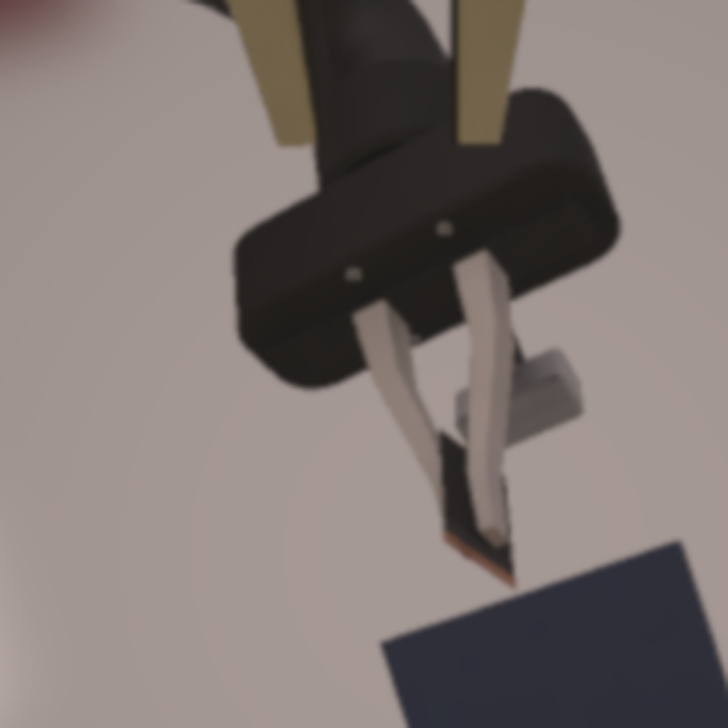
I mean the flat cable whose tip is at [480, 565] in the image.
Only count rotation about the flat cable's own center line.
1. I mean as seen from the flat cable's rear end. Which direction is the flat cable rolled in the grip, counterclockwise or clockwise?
Clockwise

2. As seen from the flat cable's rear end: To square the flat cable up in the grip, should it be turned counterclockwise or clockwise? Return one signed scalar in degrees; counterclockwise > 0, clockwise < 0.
+16.5

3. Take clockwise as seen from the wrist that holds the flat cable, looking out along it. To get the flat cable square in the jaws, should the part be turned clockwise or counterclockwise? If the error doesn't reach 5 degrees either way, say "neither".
Counterclockwise

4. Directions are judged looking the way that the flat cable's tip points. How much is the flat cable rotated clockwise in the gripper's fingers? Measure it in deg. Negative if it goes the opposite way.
+16.5
